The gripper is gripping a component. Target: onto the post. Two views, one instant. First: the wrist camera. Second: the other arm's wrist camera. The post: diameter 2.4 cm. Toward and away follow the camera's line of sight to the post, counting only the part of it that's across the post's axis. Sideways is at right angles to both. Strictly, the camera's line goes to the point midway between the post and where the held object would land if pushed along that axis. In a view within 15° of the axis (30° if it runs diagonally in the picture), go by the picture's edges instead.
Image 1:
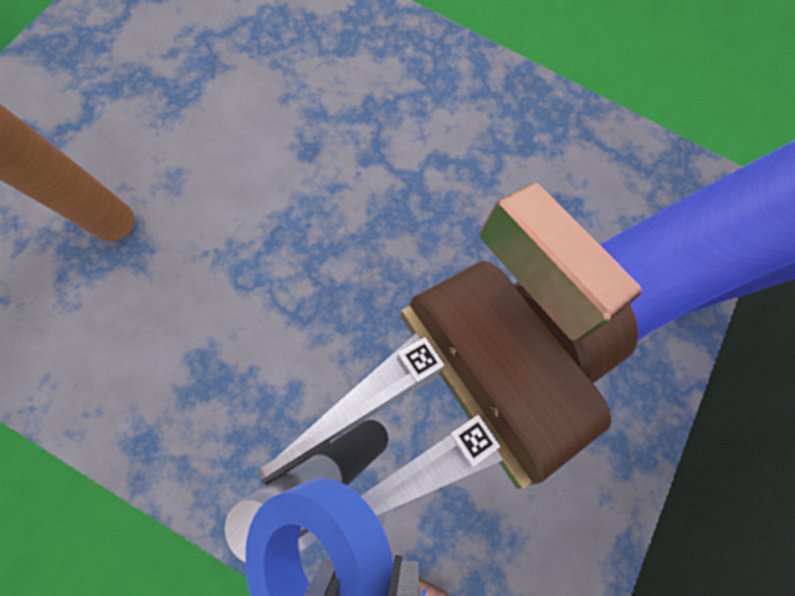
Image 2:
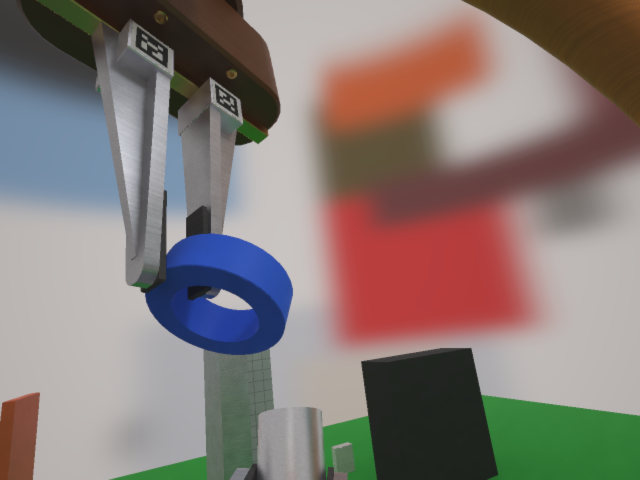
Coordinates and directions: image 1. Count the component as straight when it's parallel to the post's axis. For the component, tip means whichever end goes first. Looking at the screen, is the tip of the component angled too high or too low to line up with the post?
Too low

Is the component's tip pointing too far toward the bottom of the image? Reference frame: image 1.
Yes

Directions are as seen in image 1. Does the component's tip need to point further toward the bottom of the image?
No

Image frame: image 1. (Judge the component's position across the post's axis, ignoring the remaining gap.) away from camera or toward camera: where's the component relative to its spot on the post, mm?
toward camera, 38.2 mm

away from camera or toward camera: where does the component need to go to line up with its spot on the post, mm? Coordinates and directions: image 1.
away from camera, 38.2 mm

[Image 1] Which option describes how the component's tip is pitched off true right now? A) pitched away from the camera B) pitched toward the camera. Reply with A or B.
B

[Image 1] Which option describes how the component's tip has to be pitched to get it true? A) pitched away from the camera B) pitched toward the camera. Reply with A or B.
A

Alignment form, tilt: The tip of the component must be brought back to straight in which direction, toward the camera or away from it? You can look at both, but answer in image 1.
The tip must be brought back 12° away from the camera.
